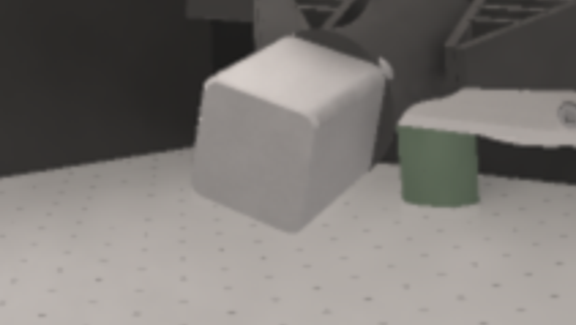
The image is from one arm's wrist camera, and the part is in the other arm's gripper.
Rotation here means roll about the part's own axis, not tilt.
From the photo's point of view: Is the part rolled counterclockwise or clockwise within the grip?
clockwise

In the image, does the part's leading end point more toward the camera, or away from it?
toward
